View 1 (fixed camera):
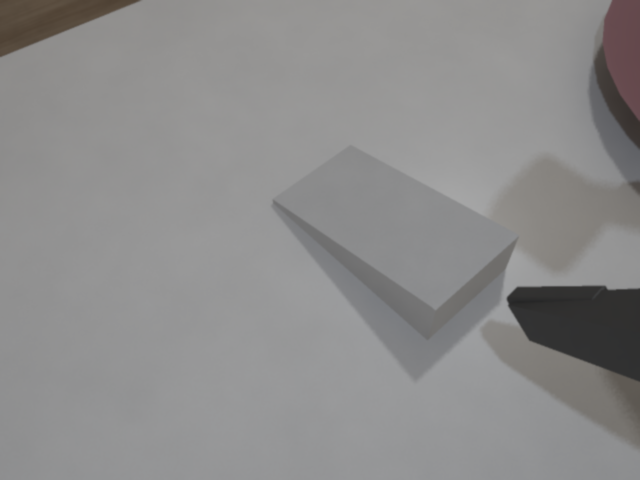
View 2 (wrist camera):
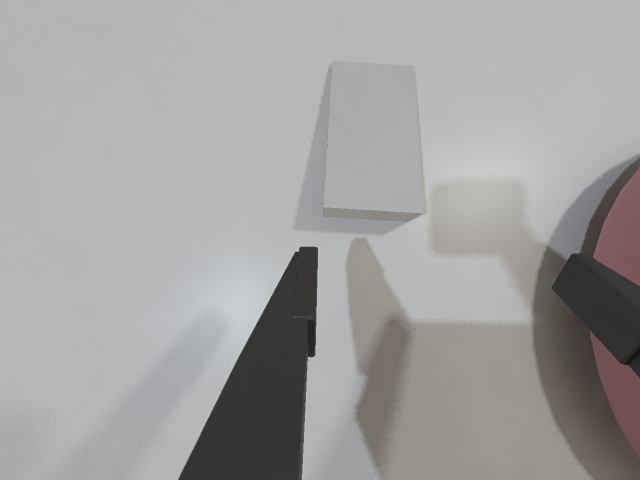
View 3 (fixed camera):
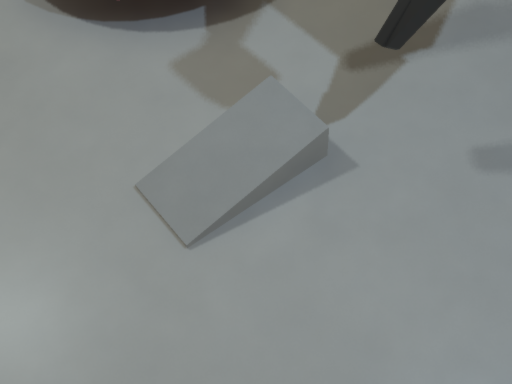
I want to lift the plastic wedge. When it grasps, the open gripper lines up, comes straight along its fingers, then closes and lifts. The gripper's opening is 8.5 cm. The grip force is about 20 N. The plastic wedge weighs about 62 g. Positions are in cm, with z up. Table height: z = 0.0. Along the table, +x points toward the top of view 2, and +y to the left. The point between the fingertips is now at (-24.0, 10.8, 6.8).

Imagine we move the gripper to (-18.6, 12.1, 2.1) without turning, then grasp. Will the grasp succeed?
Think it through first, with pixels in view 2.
Open fingertips: (293, 164) and (455, 169)
Their height above the table: 2.1 cm
Way in: clear.
The fingers overlap it by 0.6 cm from their tips.
Width at the pads: 4.9 cm
Once gripped, the pads press on it head-on.
Weight: about 62 g
Center of mass: (370, 155)
The pads can hold that.
Answer: Yes

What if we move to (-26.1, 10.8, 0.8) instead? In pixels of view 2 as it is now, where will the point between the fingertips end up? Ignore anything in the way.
(396, 309)

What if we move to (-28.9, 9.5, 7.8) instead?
(501, 432)

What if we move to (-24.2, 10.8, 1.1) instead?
(396, 275)

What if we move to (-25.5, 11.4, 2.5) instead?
(393, 301)

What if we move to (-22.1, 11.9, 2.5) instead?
(381, 233)

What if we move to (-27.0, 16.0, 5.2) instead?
(293, 347)

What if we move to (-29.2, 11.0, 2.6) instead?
(404, 380)

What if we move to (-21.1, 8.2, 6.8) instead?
(506, 189)
